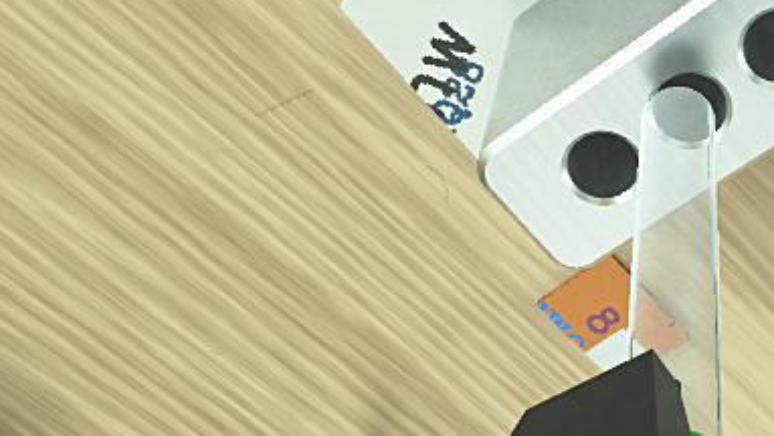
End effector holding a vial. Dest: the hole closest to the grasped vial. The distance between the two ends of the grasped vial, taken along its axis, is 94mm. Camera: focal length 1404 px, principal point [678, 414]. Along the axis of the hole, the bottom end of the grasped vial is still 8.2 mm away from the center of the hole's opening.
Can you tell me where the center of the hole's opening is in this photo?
[689, 110]
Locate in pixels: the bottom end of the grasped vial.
[677, 117]
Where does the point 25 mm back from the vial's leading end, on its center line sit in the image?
[676, 199]
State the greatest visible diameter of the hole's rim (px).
75
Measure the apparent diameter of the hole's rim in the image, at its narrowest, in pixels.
69
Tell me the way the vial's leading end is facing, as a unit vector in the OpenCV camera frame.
[0.01, -0.61, 0.79]
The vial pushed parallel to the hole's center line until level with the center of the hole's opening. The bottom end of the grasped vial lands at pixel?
[678, 94]
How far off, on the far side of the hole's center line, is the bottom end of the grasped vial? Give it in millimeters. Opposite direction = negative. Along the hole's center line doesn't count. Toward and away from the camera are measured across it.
-3
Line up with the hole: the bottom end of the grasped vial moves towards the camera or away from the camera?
away
